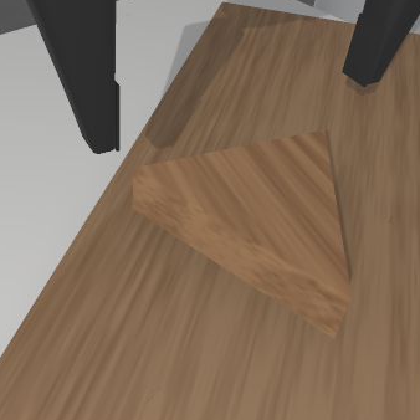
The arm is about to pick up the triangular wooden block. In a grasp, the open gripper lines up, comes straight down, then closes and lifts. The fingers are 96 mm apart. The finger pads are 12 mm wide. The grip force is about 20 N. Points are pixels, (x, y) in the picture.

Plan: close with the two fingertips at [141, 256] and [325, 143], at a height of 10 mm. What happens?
It's held firmly, and lifts cleanly.
